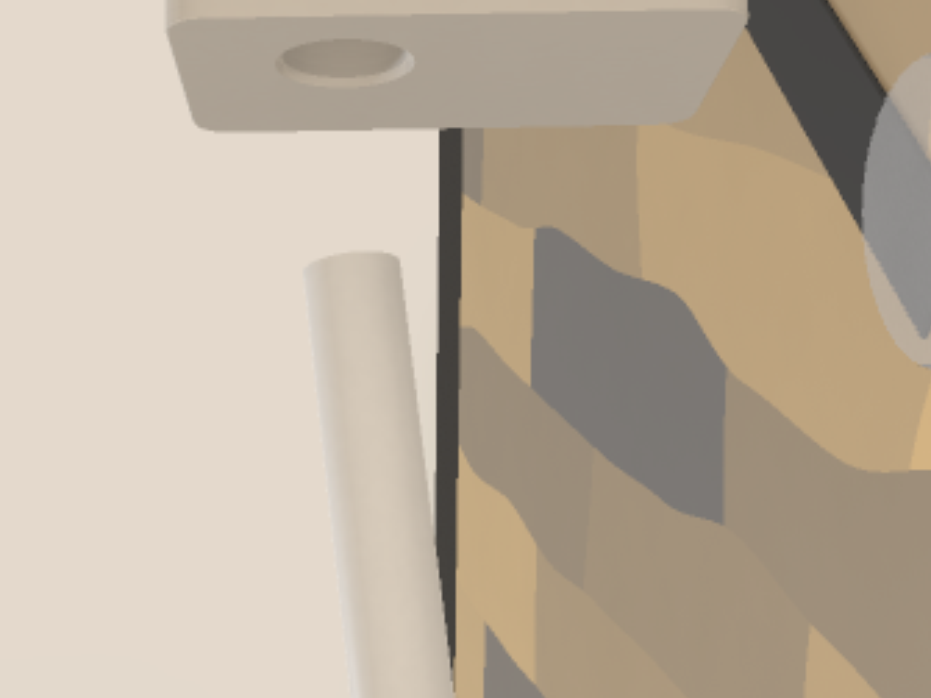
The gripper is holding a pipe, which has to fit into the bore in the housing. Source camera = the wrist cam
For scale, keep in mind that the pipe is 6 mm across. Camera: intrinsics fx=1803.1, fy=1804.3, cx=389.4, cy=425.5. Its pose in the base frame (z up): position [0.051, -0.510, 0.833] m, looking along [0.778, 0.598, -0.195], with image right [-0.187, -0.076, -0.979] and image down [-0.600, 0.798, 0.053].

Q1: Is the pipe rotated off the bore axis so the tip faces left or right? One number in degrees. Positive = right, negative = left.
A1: -5
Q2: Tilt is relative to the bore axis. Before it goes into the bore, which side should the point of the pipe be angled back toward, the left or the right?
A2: It should be angled back toward the right.
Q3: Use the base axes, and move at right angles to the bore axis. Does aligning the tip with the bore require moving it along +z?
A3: yes
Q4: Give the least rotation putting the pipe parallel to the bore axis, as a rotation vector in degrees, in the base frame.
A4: [3, 3, -5]
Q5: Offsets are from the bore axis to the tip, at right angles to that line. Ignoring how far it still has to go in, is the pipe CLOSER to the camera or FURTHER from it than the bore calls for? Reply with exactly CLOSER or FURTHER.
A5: FURTHER
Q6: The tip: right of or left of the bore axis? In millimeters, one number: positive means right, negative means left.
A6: 0
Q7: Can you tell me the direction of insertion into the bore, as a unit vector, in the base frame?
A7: [0.71, -0.70, -0.06]
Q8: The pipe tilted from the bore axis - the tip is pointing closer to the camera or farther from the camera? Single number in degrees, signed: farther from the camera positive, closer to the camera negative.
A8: 4
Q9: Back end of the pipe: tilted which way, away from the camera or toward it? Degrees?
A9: Toward the camera, 4°
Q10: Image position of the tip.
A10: (351, 267)
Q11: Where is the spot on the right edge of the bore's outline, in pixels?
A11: (406, 63)
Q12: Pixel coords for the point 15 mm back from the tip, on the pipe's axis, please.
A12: (379, 506)
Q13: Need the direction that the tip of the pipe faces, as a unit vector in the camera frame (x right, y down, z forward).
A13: [-0.12, -0.97, 0.22]
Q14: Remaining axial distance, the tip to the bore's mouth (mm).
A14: 12 mm
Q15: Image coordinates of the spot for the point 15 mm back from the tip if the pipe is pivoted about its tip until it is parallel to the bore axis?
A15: (356, 510)
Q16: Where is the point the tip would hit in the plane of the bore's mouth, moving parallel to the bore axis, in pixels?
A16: (347, 86)
